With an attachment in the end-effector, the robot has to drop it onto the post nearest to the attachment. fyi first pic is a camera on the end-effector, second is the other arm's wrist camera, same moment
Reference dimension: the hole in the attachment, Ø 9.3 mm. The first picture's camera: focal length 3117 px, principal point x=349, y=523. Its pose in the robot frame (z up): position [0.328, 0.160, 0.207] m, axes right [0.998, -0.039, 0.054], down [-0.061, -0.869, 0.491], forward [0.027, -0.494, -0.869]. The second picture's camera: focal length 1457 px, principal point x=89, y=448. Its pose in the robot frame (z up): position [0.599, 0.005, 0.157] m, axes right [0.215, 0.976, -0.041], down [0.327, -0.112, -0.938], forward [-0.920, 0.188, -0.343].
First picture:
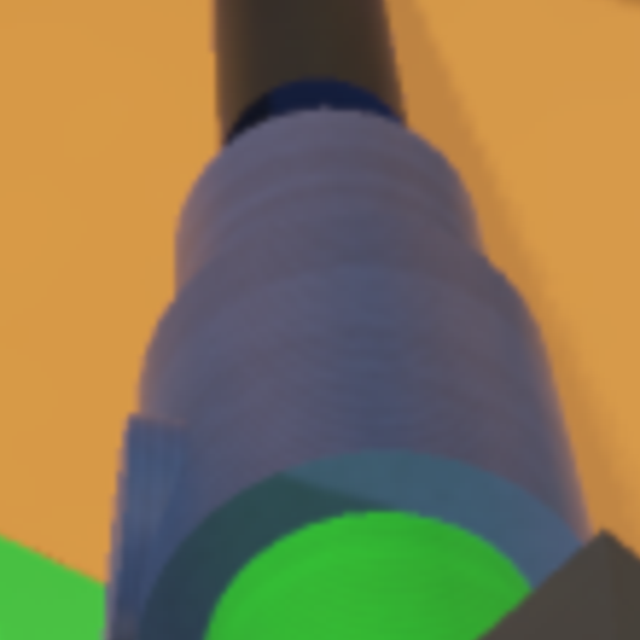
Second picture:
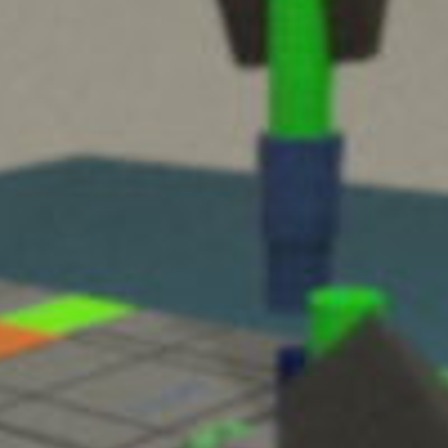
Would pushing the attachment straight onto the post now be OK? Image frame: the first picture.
Yes. It's lined up and straight, so push it straight on.
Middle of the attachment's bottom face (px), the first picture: x=327, y=250
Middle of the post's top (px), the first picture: x=317, y=170
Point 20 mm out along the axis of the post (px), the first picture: x=339, y=362
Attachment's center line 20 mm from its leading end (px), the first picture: x=353, y=466
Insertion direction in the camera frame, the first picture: [-0.05, -0.49, 0.87]
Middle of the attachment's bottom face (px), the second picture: x=298, y=307
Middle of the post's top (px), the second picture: x=298, y=350
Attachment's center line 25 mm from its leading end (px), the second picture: x=299, y=181
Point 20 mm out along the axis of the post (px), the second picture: x=298, y=252
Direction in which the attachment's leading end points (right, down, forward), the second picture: [0.04, 0.94, 0.34]
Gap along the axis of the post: 8.8 mm
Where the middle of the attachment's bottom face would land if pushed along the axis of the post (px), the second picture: x=298, y=350
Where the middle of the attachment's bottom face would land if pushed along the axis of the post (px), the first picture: x=318, y=171
